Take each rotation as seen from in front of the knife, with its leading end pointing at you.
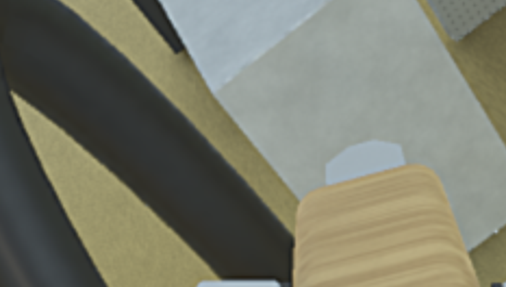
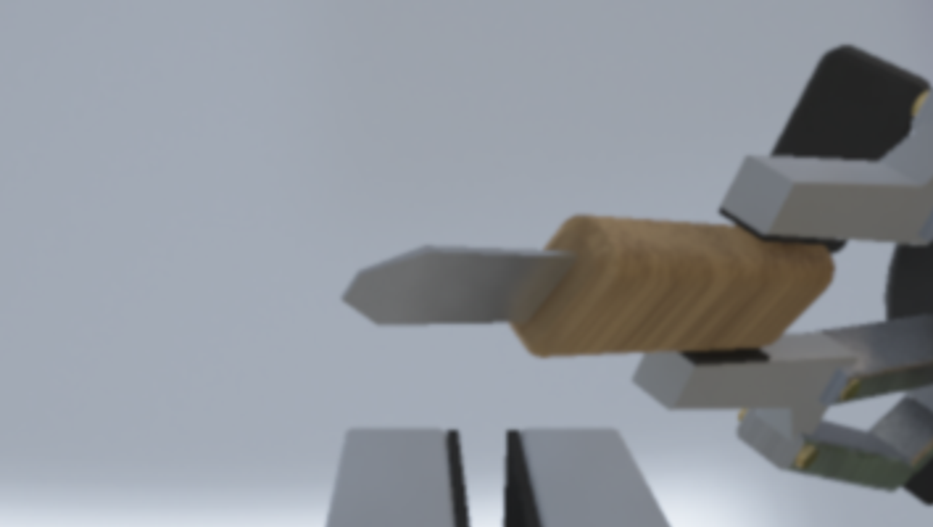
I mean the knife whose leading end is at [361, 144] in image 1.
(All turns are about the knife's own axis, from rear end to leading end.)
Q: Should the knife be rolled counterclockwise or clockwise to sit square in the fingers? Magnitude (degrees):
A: Counterclockwise, 15°
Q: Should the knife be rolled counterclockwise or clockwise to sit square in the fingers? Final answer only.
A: Counterclockwise
